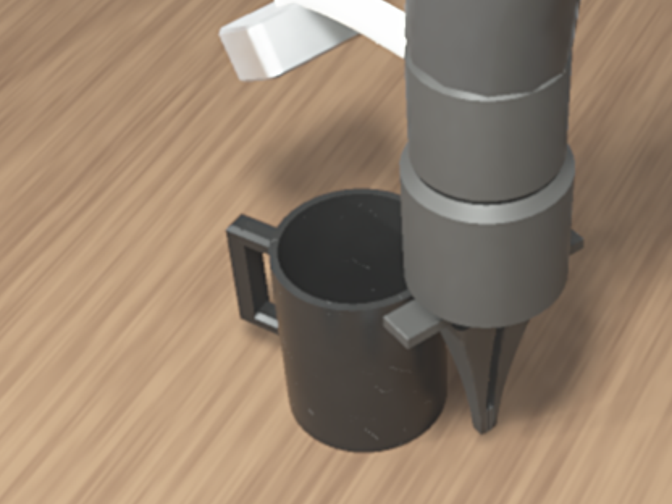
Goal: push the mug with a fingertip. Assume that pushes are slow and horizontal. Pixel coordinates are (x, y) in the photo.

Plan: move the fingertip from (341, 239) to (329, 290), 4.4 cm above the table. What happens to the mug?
It slides, and turns counterclockwise by about 15° (seen from above).
